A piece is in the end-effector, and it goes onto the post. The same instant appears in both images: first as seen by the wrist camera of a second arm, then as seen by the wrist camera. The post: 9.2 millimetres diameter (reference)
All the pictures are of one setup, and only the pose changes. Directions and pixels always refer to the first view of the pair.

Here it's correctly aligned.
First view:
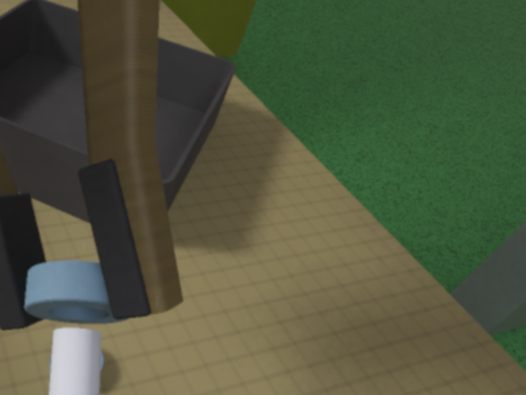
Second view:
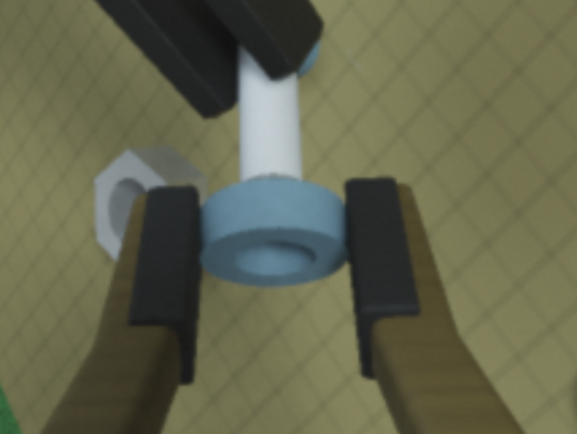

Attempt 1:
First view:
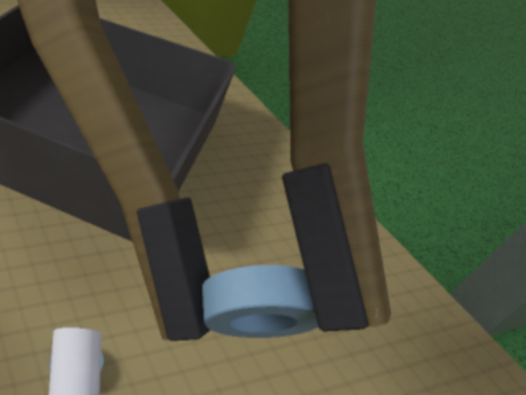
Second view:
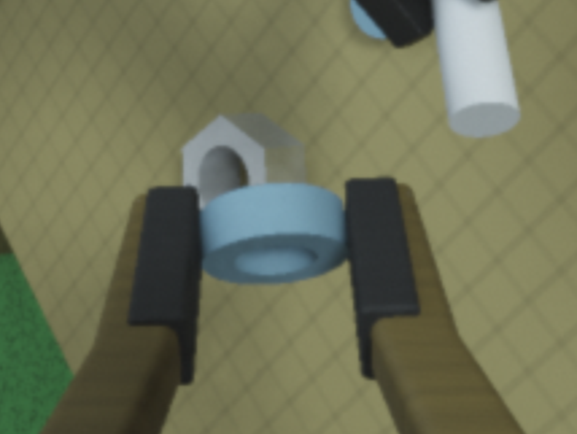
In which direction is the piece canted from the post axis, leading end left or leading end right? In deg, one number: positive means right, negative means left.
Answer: +1
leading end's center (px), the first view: [263, 323]
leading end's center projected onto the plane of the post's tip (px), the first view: [264, 340]
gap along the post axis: 3.1 mm

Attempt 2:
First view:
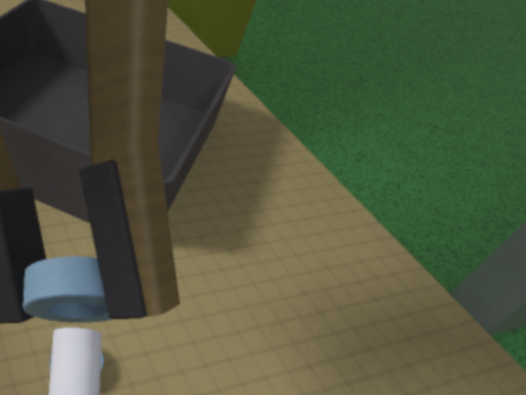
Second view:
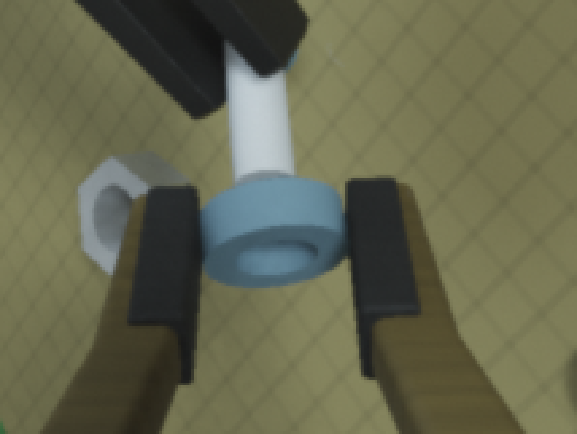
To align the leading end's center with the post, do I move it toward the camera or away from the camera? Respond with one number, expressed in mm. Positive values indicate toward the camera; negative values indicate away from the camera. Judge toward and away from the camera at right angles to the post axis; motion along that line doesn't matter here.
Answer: +0.3
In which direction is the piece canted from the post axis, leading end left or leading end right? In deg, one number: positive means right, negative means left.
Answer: +3
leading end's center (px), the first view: [77, 310]
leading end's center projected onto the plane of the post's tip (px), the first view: [76, 332]
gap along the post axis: 4.3 mm
